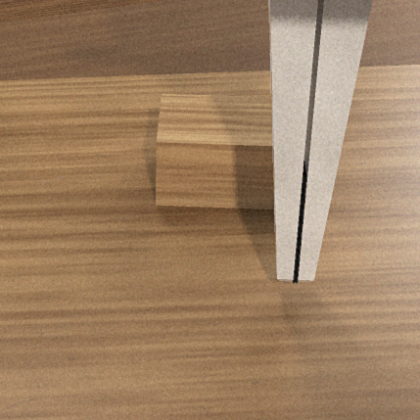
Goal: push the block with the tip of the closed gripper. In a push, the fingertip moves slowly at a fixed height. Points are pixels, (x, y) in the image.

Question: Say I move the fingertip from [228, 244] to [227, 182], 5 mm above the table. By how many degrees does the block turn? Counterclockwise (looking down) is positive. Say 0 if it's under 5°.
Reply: 0
